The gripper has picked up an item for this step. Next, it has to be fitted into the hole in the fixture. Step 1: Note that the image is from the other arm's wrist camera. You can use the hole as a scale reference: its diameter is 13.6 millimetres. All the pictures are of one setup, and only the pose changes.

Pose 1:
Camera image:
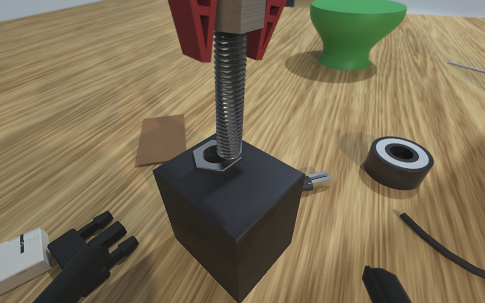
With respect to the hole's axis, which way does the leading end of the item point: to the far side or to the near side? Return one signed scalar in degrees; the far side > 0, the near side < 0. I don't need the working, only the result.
2

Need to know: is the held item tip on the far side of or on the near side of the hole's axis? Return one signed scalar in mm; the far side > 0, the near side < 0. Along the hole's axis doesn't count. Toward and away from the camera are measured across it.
0.1

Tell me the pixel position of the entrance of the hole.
(216,153)

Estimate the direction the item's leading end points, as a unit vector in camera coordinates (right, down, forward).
[-0.04, 0.75, 0.66]

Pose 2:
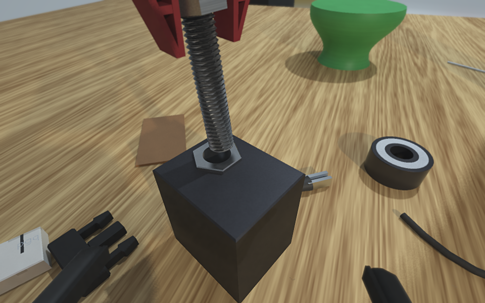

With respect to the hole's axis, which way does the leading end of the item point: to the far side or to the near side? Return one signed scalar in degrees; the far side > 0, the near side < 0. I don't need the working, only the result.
-3

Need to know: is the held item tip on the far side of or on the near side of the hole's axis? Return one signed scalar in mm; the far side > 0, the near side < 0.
1.1

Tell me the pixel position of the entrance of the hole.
(216,153)

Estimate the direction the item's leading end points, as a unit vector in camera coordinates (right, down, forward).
[0.10, 0.78, 0.61]

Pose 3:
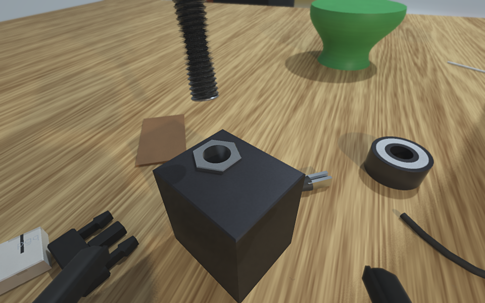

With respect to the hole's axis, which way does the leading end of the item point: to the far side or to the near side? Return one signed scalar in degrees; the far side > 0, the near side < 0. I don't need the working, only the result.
-16

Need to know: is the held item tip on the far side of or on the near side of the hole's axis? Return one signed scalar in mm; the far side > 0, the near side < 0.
3.9

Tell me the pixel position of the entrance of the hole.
(216,153)

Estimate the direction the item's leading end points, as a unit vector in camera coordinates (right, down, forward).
[0.11, 0.90, 0.41]

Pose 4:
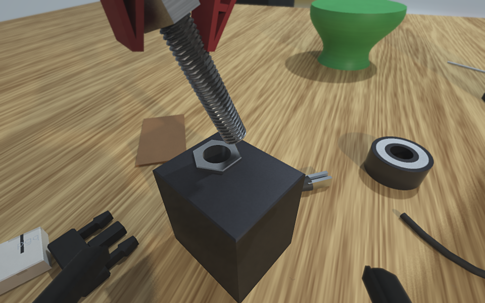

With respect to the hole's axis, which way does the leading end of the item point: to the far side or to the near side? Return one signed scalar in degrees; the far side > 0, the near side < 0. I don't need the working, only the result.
6

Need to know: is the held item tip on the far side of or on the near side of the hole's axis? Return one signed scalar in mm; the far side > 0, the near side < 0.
3.5

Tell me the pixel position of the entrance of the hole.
(216,153)

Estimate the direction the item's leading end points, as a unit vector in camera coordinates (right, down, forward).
[0.34, 0.63, 0.70]

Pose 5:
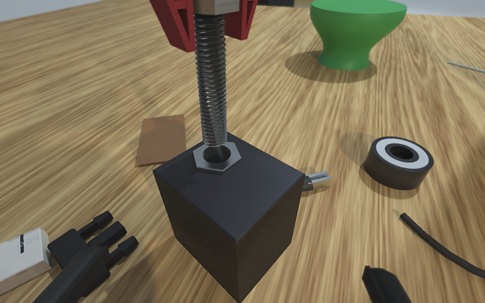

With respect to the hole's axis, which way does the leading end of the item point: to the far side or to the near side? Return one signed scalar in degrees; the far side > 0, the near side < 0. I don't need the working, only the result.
0

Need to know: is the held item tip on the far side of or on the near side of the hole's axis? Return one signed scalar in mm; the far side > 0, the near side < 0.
5.7

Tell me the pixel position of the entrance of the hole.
(216,153)

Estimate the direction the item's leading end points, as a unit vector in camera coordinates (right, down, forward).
[-0.03, 0.77, 0.63]

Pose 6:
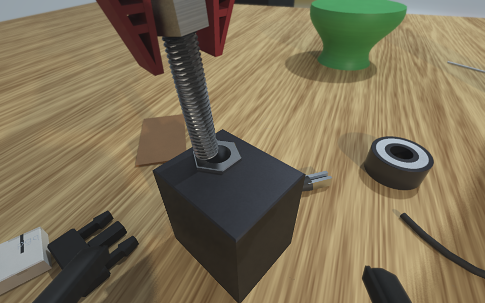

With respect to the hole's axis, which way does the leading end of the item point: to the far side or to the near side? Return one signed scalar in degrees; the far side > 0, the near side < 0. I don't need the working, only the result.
3

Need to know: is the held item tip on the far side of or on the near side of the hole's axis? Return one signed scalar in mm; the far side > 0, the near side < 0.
1.6

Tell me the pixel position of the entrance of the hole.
(216,153)

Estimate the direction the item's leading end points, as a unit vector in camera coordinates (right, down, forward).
[0.07, 0.73, 0.68]

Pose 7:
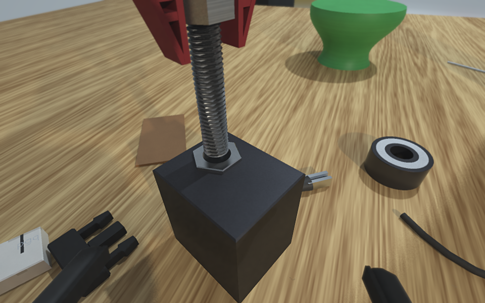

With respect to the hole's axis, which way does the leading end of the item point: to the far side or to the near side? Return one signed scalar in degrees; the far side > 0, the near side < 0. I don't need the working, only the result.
0

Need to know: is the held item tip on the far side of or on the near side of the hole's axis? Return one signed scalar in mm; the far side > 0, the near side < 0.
0.0

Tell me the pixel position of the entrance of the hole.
(216,153)

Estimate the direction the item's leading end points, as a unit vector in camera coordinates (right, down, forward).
[0.02, 0.77, 0.64]

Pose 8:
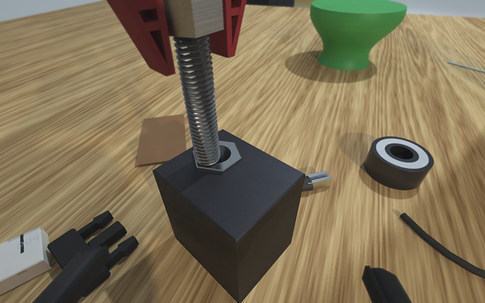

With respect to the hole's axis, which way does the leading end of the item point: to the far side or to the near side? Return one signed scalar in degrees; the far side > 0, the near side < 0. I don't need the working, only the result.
3

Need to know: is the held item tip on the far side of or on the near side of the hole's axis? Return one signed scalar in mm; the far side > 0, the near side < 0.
-2.8

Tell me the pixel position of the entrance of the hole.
(216,153)

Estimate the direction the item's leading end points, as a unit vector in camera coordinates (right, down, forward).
[0.01, 0.74, 0.67]
